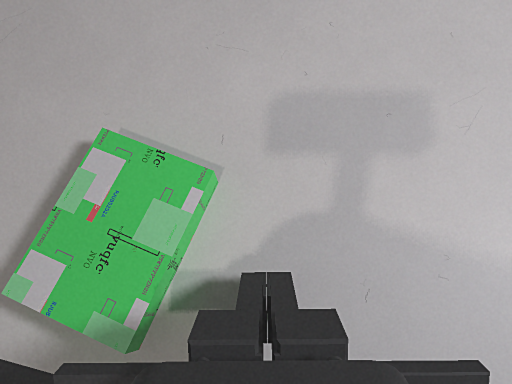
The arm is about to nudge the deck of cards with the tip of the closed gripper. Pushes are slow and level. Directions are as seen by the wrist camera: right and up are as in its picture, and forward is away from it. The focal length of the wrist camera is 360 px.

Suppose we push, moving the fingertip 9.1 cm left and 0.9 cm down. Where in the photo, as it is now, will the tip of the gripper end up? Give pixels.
[63, 313]

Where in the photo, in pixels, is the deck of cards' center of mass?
[119, 233]

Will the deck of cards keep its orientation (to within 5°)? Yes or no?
No

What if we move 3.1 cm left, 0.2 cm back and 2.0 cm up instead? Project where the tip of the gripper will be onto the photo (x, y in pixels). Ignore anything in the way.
[196, 249]

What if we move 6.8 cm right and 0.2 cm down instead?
[419, 297]
